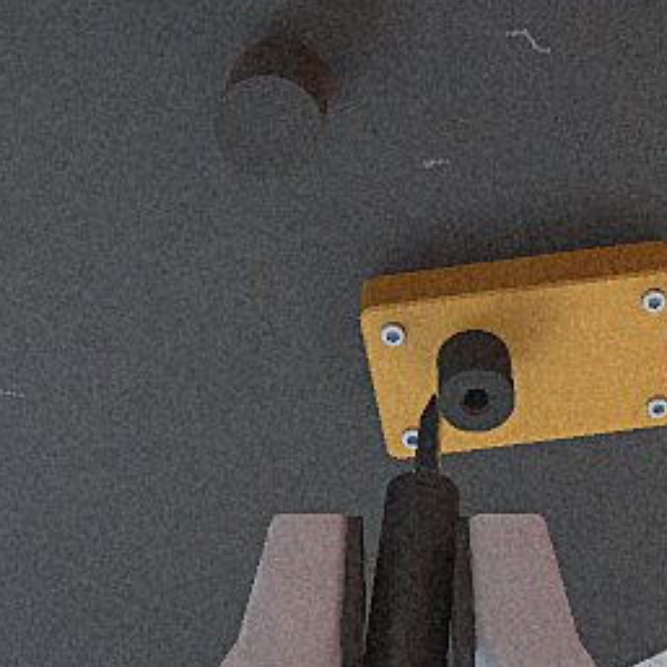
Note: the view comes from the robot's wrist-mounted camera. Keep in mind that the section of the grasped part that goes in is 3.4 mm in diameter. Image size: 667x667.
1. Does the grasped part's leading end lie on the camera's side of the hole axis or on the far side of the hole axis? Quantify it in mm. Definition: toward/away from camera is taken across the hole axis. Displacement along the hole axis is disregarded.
Camera's side, 21.6 mm
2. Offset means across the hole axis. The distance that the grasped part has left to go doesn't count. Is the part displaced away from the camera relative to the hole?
No
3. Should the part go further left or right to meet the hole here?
right
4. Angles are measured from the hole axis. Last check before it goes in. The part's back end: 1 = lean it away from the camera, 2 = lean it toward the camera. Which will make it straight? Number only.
2
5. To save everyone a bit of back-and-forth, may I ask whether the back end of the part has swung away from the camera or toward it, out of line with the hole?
Away
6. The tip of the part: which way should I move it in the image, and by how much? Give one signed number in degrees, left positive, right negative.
6°
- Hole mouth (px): [476, 401]
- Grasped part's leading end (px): [434, 394]
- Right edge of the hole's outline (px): [490, 400]
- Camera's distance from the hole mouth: 19.7 cm
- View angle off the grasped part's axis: 45°
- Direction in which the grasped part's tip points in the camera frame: [0.09, -0.68, 0.73]
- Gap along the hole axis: 27.4 mm
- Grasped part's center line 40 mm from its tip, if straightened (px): [440, 596]
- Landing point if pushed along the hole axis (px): [431, 296]
